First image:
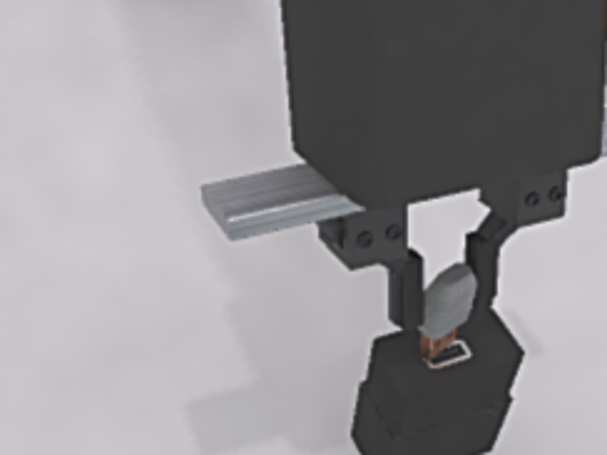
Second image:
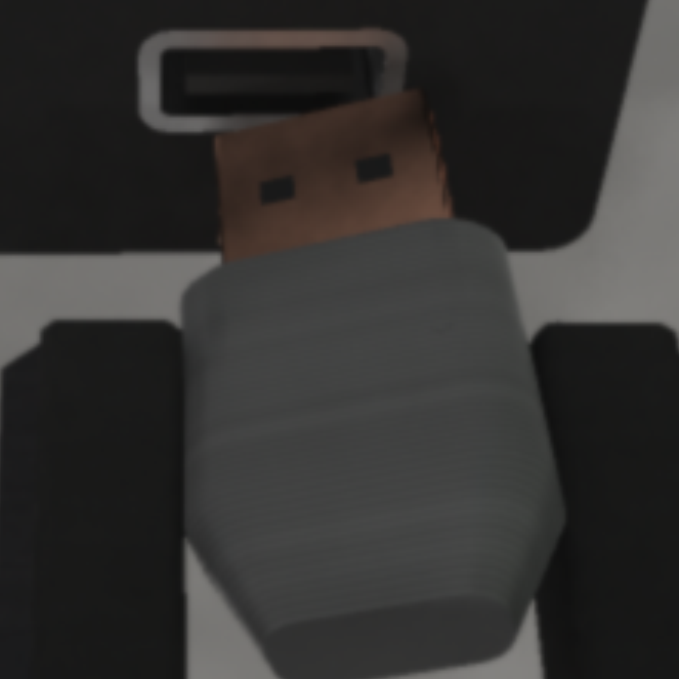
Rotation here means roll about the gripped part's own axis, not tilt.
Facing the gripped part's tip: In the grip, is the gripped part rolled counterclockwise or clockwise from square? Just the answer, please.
clockwise
